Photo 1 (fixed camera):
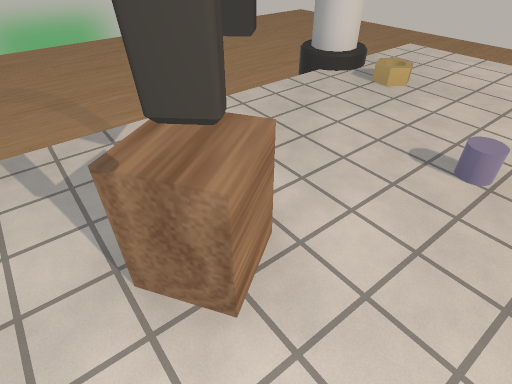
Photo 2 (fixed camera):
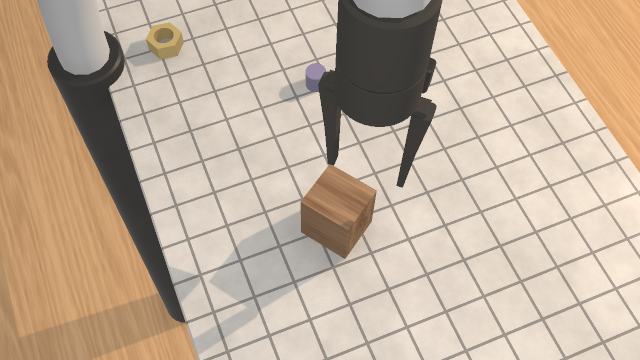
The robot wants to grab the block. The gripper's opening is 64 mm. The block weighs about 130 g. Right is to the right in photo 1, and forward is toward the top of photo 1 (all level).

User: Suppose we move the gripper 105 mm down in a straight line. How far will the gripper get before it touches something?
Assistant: About 37 mm
